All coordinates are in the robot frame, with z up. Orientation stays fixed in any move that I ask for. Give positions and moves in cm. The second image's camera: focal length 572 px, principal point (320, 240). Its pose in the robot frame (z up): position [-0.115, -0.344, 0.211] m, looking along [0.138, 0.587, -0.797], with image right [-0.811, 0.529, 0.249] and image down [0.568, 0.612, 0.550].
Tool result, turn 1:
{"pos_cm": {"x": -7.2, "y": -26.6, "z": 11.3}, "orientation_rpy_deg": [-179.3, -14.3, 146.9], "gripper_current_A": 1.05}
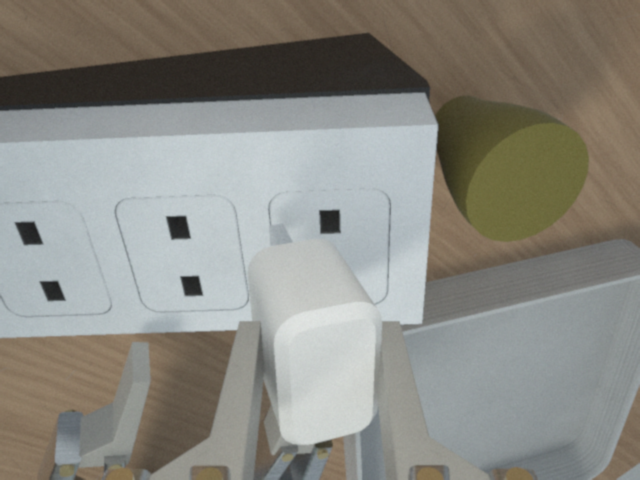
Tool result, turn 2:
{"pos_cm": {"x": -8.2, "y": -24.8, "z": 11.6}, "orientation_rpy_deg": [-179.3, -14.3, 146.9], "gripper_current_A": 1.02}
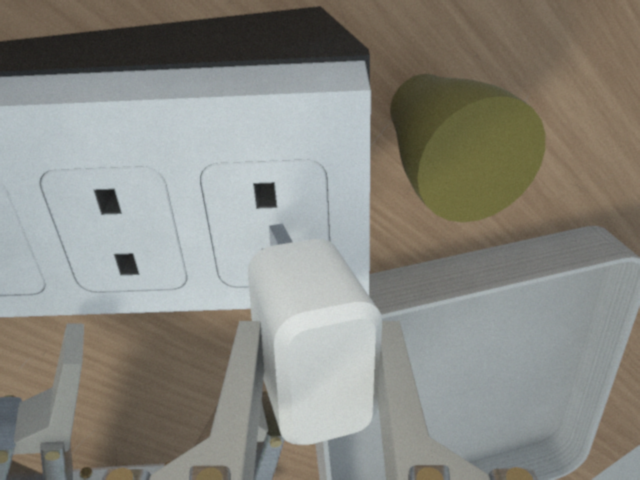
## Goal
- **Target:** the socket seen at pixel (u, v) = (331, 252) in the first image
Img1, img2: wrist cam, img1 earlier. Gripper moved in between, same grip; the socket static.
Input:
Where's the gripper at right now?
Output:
{"x": -8.2, "y": -24.8, "z": 11.6}
